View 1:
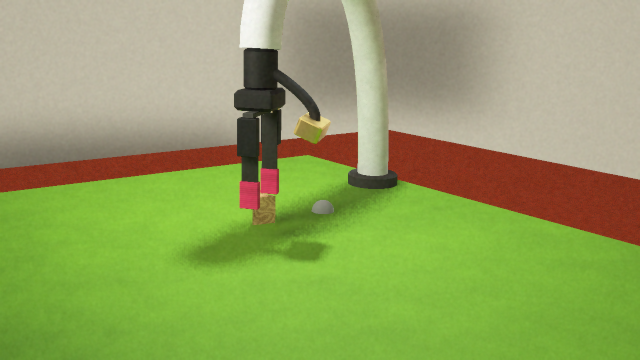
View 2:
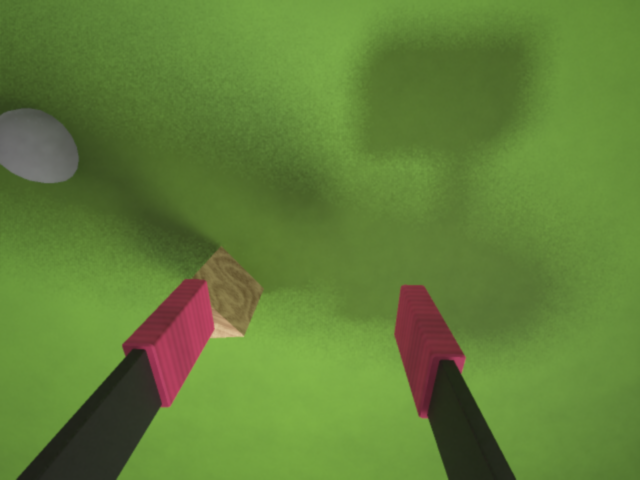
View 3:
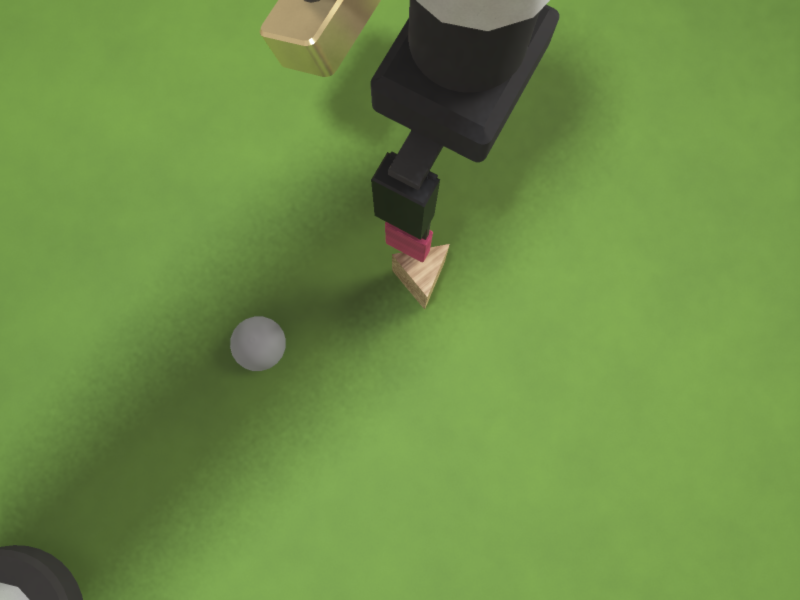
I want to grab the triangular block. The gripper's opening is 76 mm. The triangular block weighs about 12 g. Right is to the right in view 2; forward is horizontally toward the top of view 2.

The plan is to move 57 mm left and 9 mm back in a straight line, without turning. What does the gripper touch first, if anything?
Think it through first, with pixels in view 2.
Path of the gripper's tip: (303, 308) to (170, 323)
Height above the table: 45 mm to 45 mm
Nothing is in the way.
Answer: Nothing
